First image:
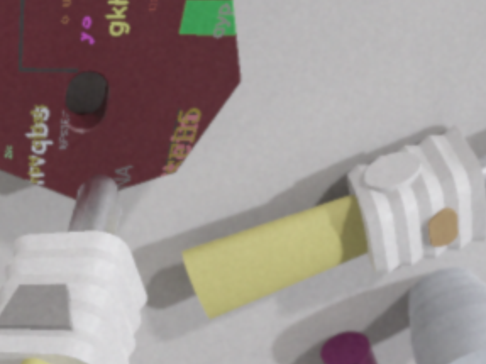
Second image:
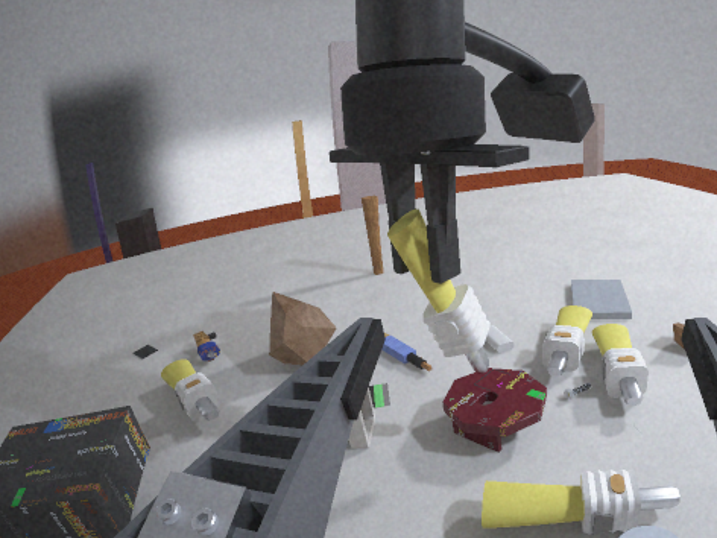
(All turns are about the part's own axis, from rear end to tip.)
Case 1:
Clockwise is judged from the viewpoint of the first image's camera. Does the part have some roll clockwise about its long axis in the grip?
no
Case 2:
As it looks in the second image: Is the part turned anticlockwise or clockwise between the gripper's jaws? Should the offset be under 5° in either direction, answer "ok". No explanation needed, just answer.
anticlockwise
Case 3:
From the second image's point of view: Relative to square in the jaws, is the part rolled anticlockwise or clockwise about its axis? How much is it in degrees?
anticlockwise, 24°
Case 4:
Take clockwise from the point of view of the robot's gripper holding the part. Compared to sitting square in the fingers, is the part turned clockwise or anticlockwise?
anticlockwise
